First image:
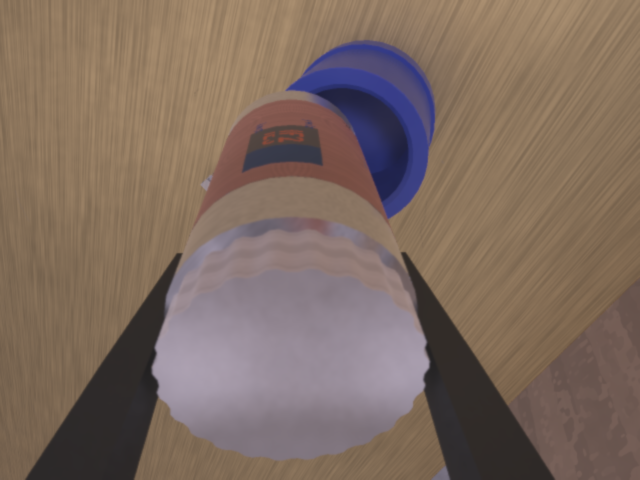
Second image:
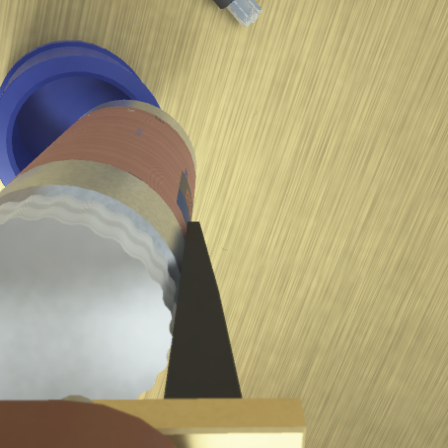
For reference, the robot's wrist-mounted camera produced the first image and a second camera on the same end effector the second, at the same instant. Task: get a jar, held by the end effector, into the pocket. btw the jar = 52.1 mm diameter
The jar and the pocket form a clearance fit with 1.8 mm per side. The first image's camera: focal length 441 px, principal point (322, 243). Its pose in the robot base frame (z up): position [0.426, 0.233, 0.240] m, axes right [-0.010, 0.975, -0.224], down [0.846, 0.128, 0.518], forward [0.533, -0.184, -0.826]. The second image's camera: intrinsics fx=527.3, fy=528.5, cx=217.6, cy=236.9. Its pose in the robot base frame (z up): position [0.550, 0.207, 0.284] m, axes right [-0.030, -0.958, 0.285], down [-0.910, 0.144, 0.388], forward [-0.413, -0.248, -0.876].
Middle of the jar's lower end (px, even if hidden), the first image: (292, 157)
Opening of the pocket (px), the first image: (342, 156)
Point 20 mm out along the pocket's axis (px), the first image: (333, 174)
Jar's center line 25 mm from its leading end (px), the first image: (293, 182)
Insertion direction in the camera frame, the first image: [0.22, -0.52, 0.83]
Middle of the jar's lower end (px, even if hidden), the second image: (131, 165)
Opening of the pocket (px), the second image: (83, 146)
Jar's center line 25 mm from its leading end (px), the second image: (120, 186)
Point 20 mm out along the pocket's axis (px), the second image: (86, 159)
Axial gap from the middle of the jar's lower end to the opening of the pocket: 18.6 mm
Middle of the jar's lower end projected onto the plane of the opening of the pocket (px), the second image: (124, 154)
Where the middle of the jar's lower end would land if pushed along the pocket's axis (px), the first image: (305, 141)

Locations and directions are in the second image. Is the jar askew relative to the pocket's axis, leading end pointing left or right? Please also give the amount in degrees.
16 deg right

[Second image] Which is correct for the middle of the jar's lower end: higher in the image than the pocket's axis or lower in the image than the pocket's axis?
Lower

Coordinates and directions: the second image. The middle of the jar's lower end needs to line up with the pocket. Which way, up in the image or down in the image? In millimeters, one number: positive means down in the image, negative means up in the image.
-4.4

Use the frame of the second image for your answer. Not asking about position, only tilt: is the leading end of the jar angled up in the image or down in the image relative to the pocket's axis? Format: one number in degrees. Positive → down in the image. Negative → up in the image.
-1
